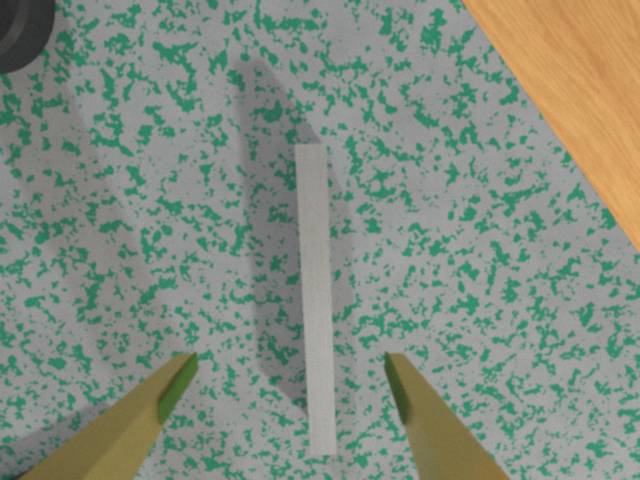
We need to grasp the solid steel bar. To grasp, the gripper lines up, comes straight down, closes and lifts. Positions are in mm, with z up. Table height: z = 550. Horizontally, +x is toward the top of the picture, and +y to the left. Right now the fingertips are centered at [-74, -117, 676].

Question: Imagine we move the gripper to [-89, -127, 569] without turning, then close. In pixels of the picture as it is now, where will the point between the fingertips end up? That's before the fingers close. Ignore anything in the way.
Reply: [322, 288]

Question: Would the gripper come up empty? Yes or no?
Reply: No

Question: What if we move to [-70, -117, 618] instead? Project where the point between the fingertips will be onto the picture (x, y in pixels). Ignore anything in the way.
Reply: [302, 285]

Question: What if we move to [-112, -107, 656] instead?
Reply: [273, 415]
